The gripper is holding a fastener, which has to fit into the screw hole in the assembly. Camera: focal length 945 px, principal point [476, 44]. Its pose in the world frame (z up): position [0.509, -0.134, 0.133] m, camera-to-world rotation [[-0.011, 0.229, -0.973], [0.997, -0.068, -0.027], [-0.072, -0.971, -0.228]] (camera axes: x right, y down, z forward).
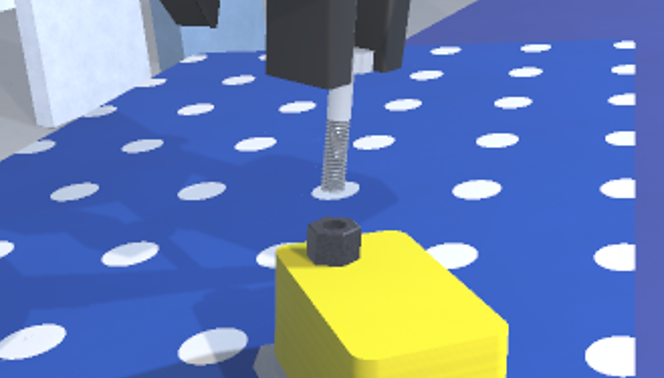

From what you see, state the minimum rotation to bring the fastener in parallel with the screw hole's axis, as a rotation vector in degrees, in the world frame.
[3, 5, 0]
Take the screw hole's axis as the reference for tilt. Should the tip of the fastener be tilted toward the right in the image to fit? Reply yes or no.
yes
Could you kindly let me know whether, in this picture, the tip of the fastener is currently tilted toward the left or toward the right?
The tip is tilted toward the left.
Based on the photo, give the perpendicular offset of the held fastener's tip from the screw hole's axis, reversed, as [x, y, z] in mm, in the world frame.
[0.3, 0.6, 0.0]
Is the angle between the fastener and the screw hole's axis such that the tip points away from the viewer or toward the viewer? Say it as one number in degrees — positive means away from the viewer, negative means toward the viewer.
-4
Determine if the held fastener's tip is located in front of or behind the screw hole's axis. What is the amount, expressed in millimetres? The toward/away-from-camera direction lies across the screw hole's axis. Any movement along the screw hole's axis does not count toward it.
0.4 mm behind
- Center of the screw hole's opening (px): [334, 225]
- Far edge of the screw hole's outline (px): [334, 220]
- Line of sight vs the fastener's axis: 75°
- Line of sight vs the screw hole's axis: 69°
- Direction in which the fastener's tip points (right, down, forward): [-0.10, 0.99, 0.09]
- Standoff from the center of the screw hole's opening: 8.9 mm
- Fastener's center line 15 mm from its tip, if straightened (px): [333, 131]
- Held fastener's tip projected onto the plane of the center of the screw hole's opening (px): [332, 224]
